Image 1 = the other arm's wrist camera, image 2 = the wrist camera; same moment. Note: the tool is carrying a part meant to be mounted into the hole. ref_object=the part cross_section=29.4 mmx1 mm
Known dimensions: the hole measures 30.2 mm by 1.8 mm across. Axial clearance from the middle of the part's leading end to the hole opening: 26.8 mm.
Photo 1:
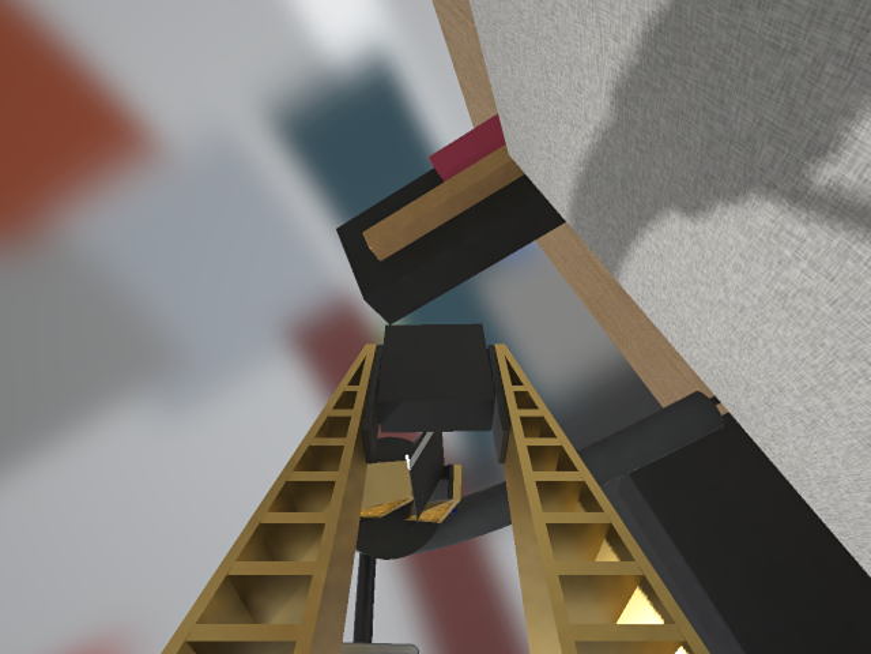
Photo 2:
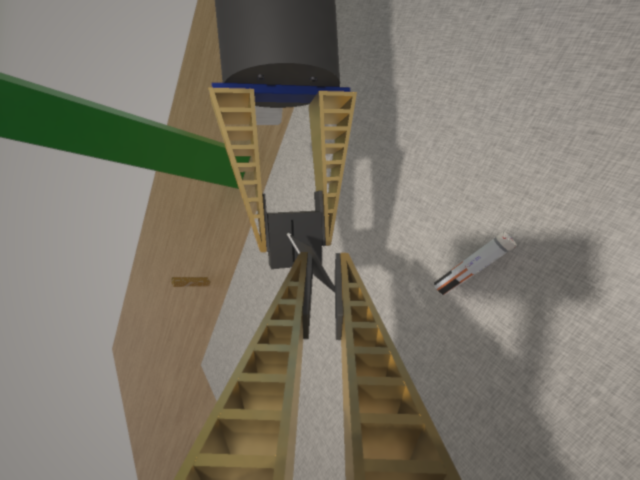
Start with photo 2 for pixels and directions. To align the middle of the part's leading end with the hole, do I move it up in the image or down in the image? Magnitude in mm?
Up, 2.7 mm
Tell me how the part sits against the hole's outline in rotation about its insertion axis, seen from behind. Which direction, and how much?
Counterclockwise, 28.4 degrees
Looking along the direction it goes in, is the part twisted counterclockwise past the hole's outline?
Yes.
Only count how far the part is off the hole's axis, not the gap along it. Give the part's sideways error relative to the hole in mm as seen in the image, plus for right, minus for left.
-2.1 mm
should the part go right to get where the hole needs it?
yes
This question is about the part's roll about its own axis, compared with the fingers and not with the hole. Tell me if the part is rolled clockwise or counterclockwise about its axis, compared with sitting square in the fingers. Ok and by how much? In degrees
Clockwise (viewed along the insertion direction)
Counterclockwise, 31.2°
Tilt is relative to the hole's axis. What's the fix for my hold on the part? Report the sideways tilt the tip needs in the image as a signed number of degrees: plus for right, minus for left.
3.0°
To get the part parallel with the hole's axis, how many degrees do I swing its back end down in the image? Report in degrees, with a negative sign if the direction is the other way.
+0.4
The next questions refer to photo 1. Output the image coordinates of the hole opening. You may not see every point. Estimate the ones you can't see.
(429, 389)
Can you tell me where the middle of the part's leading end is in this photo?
(424, 428)
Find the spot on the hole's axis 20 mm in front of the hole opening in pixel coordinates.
(429, 422)
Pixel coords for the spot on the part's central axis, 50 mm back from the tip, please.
(431, 492)
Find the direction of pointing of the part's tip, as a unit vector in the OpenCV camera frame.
[-0.05, -0.78, -0.62]
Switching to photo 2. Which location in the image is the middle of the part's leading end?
(298, 252)
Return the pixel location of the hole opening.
(293, 241)
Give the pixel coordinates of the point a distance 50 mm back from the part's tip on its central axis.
(324, 271)
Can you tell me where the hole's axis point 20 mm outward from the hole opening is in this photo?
(299, 246)
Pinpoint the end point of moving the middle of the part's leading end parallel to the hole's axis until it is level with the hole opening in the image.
(290, 245)
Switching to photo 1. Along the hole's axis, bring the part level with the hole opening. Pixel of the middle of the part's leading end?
(423, 384)
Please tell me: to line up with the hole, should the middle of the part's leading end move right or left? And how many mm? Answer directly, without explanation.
Right, 2.2 mm
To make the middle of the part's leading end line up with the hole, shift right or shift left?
Right
